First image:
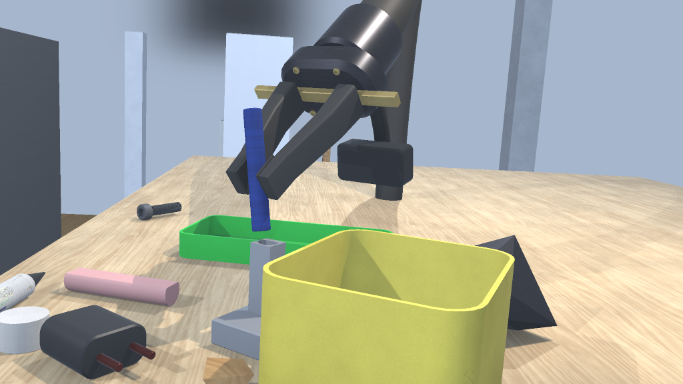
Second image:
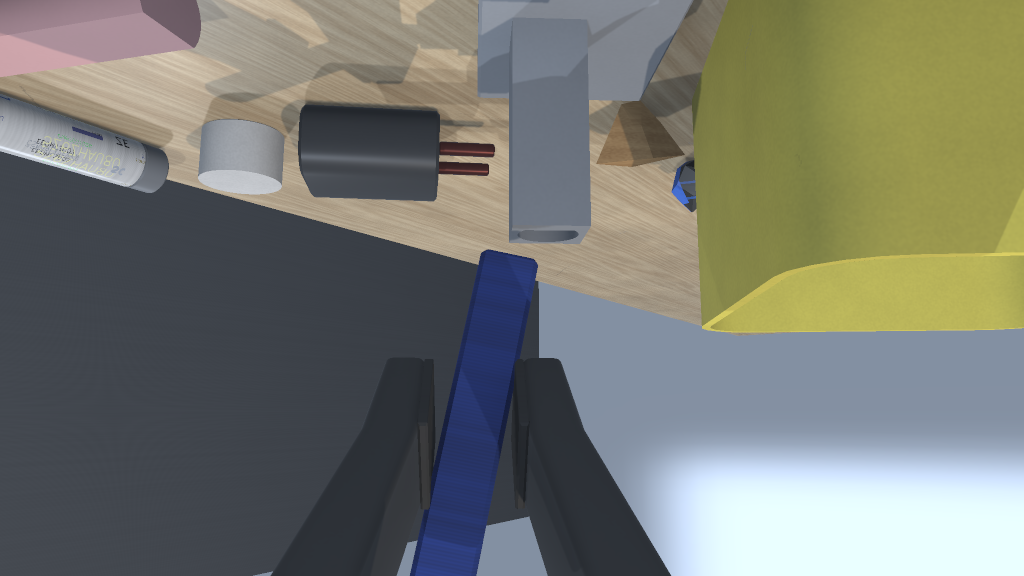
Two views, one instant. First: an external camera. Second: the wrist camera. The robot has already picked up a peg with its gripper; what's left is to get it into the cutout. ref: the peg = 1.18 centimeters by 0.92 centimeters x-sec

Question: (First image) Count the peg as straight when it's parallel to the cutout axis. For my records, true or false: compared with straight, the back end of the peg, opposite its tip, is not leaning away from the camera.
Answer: False
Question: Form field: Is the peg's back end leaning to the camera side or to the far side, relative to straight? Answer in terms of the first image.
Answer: The back end leans 10° to the far side.
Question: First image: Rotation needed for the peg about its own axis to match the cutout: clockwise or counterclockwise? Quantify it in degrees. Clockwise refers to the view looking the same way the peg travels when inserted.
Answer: 0°
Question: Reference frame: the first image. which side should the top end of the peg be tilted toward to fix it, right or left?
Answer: right
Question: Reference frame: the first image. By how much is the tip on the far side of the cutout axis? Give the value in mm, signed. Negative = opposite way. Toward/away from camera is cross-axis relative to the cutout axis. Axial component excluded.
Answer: 7.3
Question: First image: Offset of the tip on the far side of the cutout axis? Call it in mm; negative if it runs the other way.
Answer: 7.3
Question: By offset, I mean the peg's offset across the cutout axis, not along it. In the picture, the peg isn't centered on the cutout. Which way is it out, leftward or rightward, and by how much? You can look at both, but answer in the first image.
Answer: Leftward, 4.4 mm
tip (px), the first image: (261, 230)
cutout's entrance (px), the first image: (268, 242)
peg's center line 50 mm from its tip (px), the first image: (255, 151)
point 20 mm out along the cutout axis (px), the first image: (269, 210)
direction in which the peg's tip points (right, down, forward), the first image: [0.08, 1.00, -0.01]
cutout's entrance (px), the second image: (548, 234)
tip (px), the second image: (509, 257)
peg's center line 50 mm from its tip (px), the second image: (456, 513)
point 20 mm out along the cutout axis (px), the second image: (549, 331)
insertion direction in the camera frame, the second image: [0.00, -0.99, 0.17]
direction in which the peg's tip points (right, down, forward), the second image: [0.20, -0.95, 0.24]
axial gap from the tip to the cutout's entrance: 5.5 mm
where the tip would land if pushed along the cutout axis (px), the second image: (509, 231)
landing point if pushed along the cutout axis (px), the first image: (261, 239)
